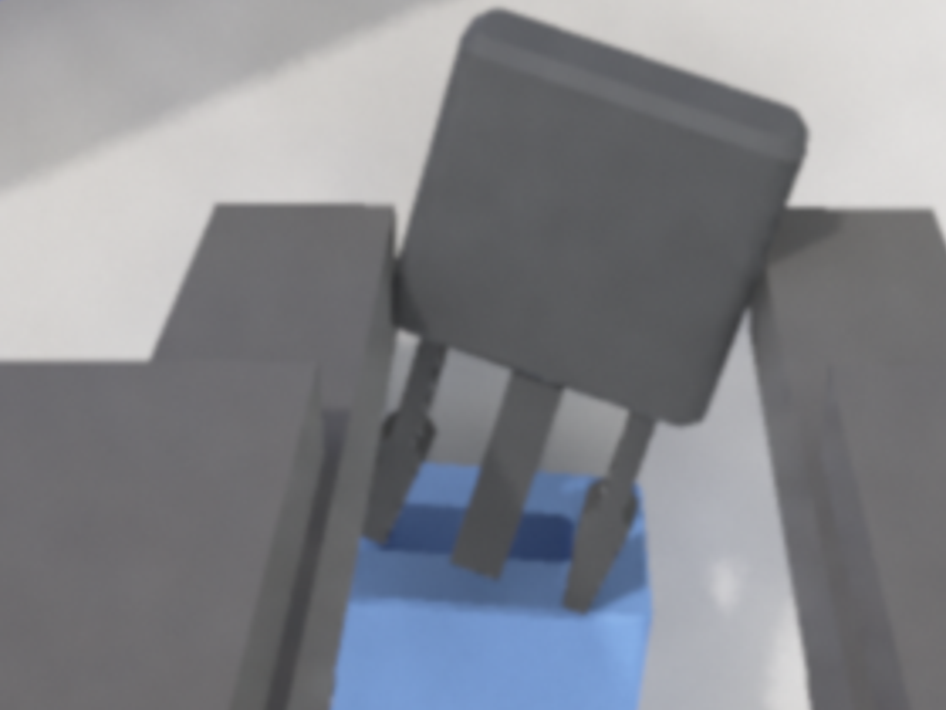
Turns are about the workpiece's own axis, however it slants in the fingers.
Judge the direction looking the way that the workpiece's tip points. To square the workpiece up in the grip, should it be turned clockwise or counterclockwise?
Counterclockwise
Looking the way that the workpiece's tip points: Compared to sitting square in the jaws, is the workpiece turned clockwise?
Yes
